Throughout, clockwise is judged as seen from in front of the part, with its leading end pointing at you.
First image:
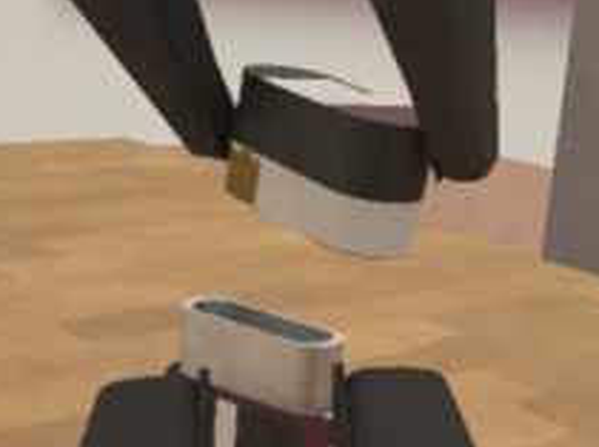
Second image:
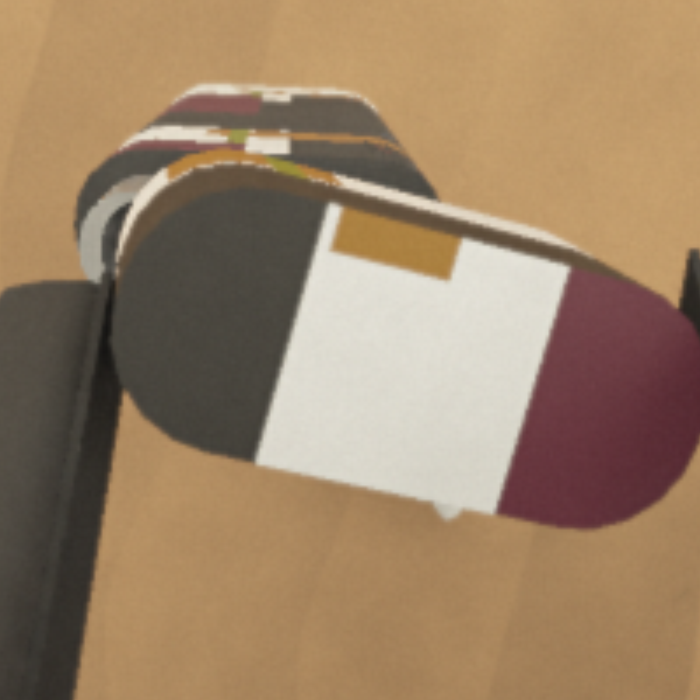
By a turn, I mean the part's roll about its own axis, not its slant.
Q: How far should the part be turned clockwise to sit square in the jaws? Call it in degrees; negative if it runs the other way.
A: 19
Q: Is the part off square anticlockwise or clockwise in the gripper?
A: anticlockwise
